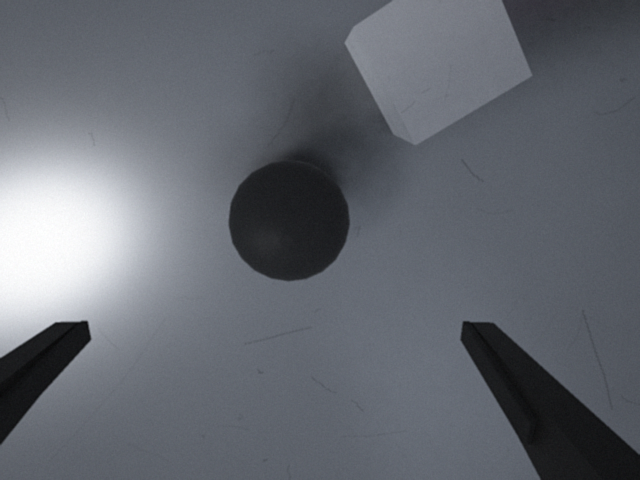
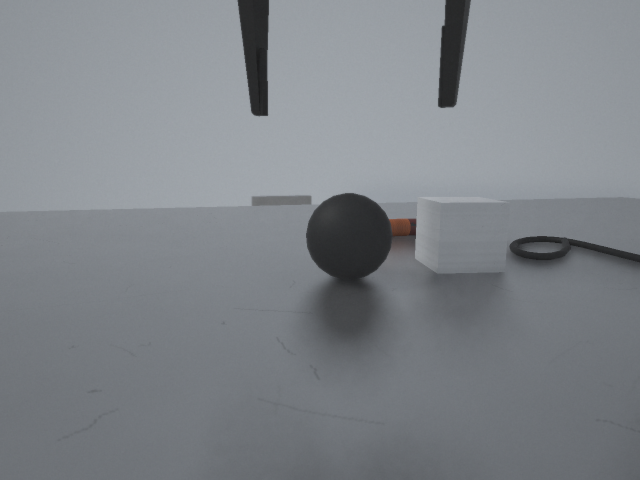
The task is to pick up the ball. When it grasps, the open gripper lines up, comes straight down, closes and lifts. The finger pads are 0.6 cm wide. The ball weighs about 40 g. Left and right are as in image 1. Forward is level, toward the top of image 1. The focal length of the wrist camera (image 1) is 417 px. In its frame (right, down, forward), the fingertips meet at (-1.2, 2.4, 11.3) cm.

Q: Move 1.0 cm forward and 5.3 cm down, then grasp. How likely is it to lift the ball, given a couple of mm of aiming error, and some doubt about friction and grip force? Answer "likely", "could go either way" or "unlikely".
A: unlikely

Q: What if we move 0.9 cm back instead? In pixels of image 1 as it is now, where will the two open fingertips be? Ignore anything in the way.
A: (96, 359) and (457, 359)

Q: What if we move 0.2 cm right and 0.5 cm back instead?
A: (102, 346) and (466, 346)

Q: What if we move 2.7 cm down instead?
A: (132, 286) and (434, 286)

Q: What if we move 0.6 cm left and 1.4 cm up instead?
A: (34, 360) and (453, 360)

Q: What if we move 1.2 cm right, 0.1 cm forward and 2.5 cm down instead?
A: (167, 286) and (473, 286)

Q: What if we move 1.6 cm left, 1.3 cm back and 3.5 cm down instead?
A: (101, 308) and (380, 309)
